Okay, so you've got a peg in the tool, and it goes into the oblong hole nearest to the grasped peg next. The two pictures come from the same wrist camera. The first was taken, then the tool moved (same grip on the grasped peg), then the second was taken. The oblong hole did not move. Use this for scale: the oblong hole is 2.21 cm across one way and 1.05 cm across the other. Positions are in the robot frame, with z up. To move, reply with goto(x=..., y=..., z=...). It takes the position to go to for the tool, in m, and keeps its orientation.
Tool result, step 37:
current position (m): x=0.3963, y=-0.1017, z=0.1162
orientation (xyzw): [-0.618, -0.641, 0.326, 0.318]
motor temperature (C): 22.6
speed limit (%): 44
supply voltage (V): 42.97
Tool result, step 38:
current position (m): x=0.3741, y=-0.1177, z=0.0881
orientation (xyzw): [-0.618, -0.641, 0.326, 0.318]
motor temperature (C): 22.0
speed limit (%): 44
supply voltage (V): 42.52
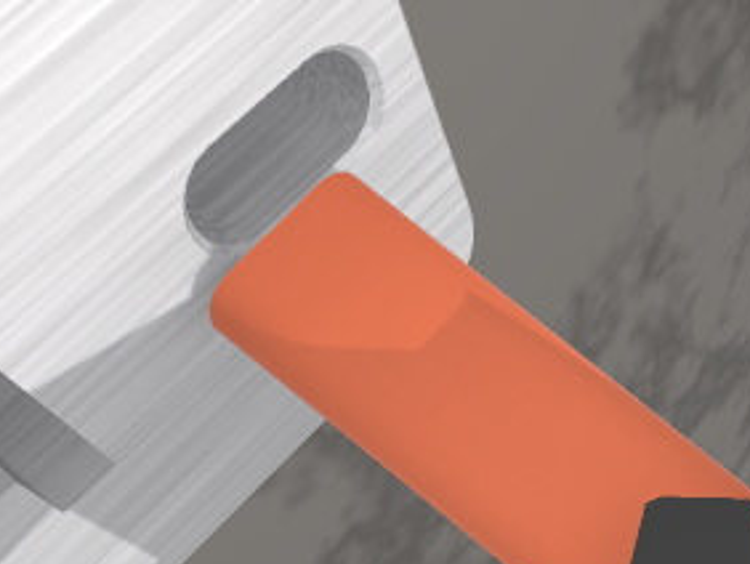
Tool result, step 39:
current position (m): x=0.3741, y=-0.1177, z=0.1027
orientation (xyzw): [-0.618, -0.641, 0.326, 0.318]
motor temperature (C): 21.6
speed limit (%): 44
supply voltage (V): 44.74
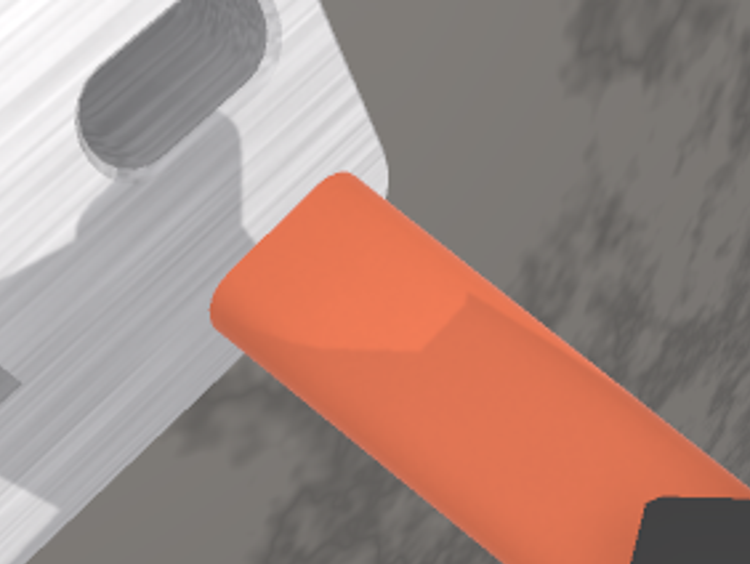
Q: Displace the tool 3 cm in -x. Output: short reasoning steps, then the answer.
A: Now at x=0.3741, y=-0.1177, z=0.1027
Move by x=-0.0300, y=0.0000, z=0.0000
x: 0.3741 - 0.0300 = 0.3441
y: -0.1177 + 0.0000 = -0.1177
z: 0.1027 + 0.0000 = 0.1027
So: goto(x=0.3441, y=-0.1177, z=0.1027)

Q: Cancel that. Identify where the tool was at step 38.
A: x=0.3741, y=-0.1177, z=0.0881
